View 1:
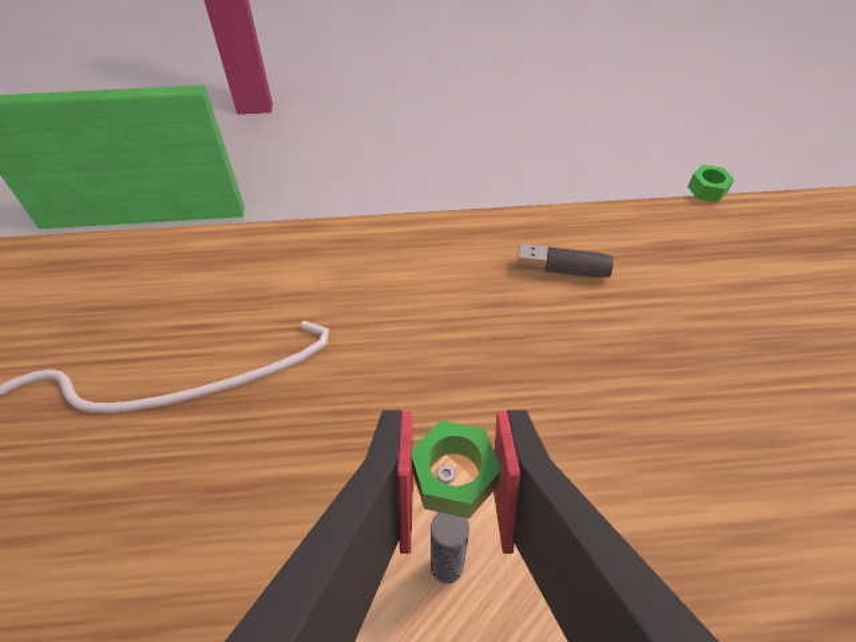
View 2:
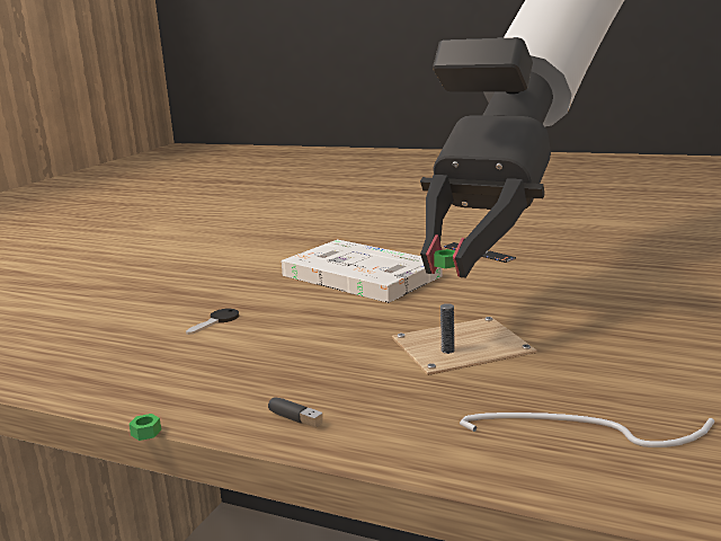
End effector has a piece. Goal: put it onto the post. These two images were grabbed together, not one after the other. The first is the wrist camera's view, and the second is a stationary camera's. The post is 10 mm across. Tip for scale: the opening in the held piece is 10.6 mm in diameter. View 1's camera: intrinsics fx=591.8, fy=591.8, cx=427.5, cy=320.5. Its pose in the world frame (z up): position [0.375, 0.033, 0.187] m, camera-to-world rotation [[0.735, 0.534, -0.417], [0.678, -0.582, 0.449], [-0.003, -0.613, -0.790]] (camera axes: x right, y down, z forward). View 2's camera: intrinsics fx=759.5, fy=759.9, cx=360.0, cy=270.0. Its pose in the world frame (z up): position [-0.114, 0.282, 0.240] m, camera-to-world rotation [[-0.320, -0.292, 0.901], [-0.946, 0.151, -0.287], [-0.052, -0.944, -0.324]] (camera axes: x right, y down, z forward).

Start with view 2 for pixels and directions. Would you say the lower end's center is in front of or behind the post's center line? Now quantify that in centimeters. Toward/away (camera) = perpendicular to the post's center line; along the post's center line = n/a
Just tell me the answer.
0.00 cm

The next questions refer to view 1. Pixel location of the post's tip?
(450, 527)

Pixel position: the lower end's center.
(454, 477)

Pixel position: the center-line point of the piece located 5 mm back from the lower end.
(454, 467)

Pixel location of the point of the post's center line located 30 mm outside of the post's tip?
(453, 479)

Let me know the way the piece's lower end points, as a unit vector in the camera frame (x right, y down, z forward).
[0.01, 0.61, 0.79]

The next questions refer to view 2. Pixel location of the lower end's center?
(446, 264)

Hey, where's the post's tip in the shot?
(447, 305)

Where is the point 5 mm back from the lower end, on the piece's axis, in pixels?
(446, 257)

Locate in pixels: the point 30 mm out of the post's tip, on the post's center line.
(446, 265)

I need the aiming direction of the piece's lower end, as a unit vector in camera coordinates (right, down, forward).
[0.05, 0.95, 0.32]

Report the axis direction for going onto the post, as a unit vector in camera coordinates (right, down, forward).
[0.05, 0.94, 0.32]

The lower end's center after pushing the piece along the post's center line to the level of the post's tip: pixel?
(447, 305)

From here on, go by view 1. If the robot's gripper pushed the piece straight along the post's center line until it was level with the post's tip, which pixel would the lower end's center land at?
(450, 527)
